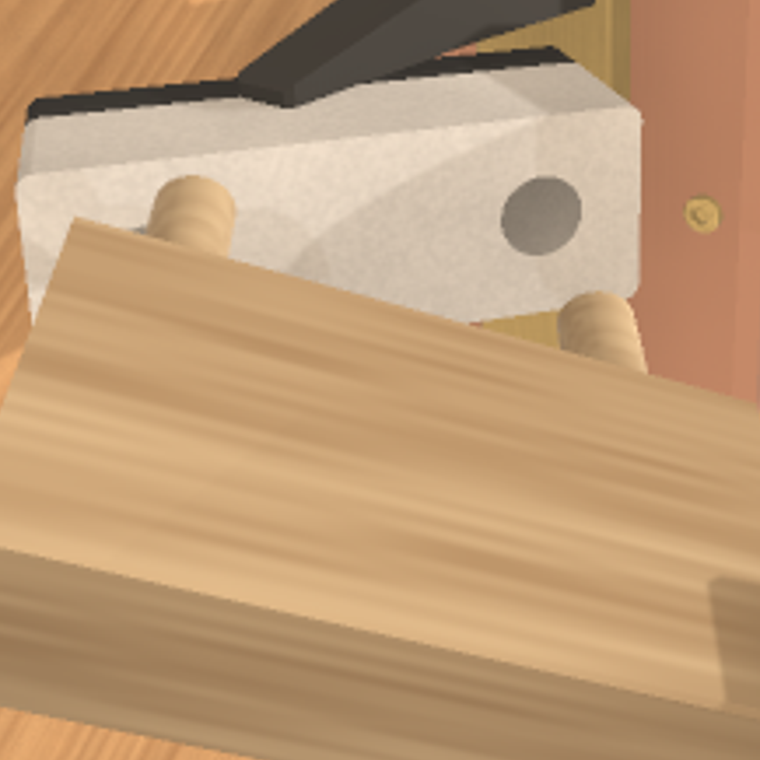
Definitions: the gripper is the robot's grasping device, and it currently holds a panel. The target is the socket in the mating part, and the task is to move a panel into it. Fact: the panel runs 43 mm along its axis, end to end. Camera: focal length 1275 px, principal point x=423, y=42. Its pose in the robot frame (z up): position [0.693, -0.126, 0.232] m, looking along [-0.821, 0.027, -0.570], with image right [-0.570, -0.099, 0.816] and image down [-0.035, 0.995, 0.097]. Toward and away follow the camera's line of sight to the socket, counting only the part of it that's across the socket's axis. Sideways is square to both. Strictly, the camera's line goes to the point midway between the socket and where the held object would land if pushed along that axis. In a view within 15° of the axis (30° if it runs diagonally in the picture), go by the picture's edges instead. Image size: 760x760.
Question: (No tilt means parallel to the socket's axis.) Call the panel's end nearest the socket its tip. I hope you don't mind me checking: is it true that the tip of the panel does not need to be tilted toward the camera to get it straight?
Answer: Yes
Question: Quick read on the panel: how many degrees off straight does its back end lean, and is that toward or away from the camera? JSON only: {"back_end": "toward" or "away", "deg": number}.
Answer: {"back_end": "away", "deg": 7}
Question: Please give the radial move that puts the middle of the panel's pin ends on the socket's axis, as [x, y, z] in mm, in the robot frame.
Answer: [2.3, 1.0, -2.2]
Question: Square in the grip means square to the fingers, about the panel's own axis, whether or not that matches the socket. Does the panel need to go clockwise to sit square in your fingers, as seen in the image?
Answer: No
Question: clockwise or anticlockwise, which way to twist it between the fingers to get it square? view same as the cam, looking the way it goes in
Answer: anticlockwise
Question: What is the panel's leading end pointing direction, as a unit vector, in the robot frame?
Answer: [-0.70, -0.45, -0.56]
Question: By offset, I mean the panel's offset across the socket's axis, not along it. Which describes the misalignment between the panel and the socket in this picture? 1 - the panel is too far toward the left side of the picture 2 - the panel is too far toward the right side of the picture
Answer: 2
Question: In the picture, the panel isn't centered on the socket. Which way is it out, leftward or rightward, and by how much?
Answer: Rightward, 3 mm
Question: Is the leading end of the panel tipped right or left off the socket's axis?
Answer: Right
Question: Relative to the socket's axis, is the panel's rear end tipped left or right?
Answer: Left
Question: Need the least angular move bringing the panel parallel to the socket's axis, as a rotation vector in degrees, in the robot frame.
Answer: [13, -11, -8]
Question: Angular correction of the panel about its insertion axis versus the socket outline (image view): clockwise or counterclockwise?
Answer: counterclockwise
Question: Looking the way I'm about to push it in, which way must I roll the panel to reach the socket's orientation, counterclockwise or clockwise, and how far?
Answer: Counterclockwise, 20°.
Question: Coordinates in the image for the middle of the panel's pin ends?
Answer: x=401, y=262
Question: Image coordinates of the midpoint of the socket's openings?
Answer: x=350, y=241
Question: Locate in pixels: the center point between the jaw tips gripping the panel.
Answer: x=411, y=582
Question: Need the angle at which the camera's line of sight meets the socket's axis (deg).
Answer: 27
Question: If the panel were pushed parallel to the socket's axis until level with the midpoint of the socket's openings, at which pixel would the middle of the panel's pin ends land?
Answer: x=385, y=233
